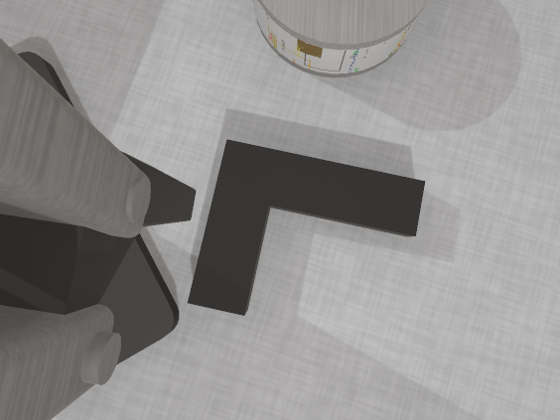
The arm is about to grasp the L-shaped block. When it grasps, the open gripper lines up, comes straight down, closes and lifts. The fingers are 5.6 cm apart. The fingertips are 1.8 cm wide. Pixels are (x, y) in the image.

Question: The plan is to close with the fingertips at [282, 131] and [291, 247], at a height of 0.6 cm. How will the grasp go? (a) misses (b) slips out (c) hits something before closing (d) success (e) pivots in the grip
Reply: d
